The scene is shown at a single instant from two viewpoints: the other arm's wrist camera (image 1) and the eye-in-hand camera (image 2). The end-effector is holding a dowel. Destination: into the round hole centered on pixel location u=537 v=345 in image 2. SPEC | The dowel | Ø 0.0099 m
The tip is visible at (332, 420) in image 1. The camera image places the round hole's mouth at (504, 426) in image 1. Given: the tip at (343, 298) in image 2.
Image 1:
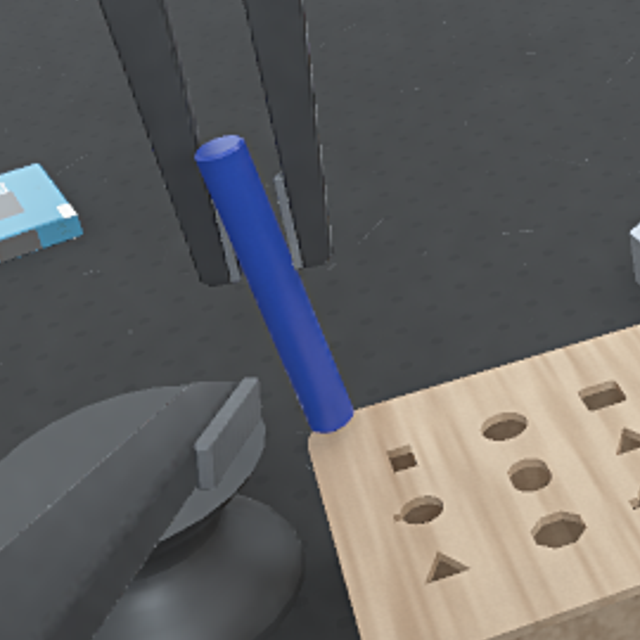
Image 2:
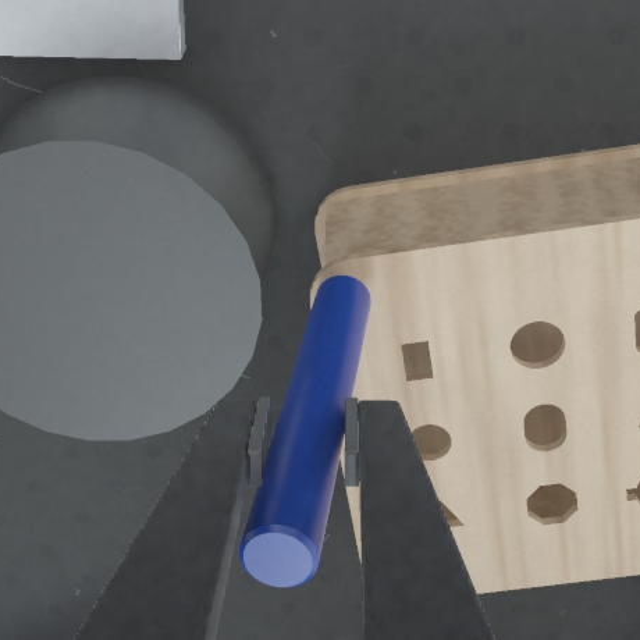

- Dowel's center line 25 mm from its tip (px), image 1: (293, 325)
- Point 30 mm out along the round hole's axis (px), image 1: (480, 305)
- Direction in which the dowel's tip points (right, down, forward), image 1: [0.23, 0.86, 0.46]
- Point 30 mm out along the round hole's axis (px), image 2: (567, 442)
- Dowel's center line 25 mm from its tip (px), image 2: (324, 373)
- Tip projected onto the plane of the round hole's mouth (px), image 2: (343, 290)
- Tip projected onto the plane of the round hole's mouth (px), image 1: (335, 431)
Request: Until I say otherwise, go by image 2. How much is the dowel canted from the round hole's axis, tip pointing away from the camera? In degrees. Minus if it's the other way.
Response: 1
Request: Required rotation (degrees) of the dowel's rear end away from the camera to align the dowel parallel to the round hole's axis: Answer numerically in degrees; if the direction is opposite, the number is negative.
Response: 1
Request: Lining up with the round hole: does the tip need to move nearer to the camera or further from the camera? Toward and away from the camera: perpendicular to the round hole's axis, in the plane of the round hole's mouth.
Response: Further
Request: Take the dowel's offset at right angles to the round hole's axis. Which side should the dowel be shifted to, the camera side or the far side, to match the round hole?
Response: The far side, 17.4 mm.
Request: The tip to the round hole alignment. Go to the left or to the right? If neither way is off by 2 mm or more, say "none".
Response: Right
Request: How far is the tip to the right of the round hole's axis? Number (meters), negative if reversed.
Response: -0.0331
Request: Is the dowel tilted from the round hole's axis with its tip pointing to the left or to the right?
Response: Right
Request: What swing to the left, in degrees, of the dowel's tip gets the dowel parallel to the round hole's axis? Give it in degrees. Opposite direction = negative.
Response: 7
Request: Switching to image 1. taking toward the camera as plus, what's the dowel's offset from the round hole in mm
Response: -13.5 mm
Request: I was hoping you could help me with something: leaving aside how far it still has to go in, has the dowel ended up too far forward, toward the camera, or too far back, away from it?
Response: back
